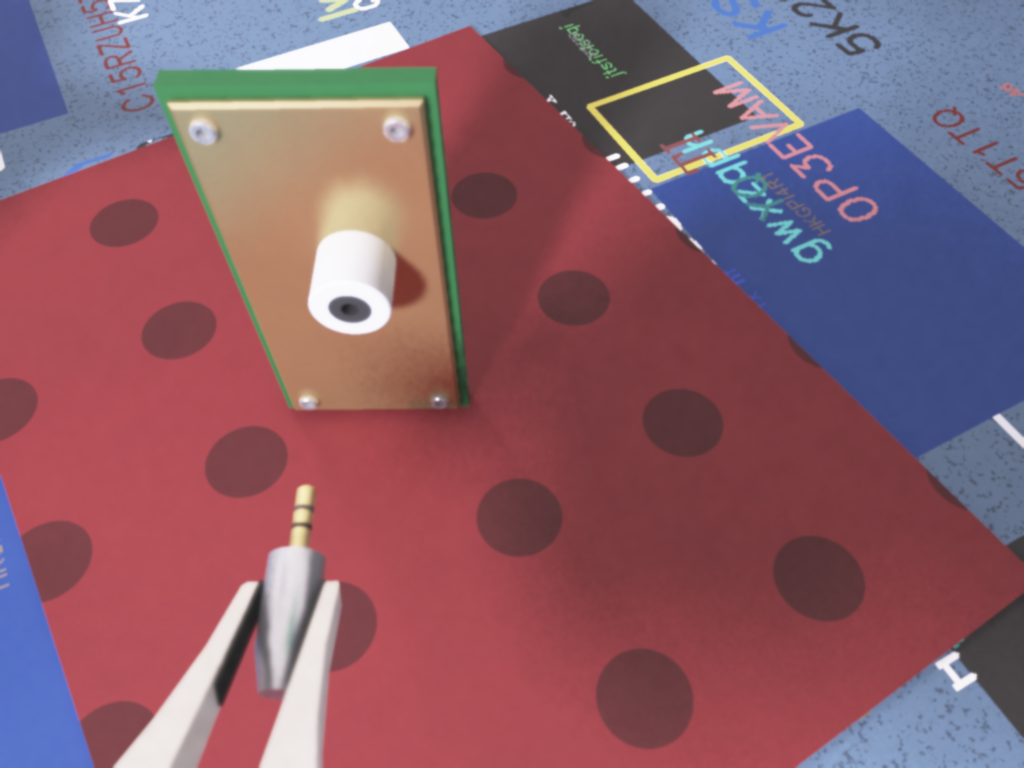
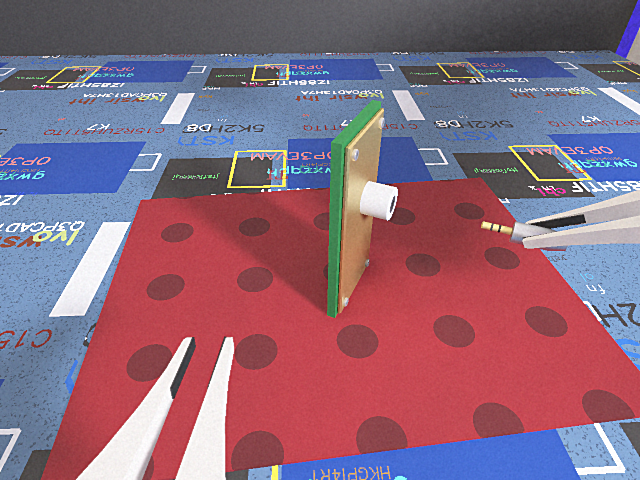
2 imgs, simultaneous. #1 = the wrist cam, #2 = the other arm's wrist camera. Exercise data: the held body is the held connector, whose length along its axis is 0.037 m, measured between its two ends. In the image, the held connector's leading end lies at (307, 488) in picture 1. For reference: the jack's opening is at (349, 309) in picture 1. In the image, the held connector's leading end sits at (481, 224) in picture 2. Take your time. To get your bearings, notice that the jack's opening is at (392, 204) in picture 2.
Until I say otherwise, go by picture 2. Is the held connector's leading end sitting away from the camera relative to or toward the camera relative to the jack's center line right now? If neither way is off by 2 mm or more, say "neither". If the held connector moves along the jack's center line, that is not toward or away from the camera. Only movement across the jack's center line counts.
Toward

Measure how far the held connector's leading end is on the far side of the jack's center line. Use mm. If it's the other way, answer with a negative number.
-3.7

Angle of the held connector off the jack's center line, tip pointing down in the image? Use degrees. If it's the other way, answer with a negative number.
1

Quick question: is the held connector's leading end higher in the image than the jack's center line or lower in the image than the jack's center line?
Higher

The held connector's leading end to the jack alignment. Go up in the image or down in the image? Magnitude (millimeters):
Down, 0.7 mm
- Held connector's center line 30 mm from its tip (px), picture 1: (285, 649)
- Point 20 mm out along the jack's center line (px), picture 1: (339, 385)
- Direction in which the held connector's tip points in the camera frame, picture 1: [-0.02, -0.82, 0.58]
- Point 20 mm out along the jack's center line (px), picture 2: (430, 213)
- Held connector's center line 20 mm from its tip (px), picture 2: (525, 234)
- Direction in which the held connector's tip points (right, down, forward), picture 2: [-0.92, -0.25, 0.31]
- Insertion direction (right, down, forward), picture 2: [-0.91, -0.27, 0.32]
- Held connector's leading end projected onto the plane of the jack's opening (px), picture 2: (391, 202)
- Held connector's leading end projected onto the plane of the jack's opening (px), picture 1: (335, 301)

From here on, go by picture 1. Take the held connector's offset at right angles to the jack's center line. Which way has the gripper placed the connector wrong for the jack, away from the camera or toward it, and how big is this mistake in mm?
Toward the camera, 1.9 mm.
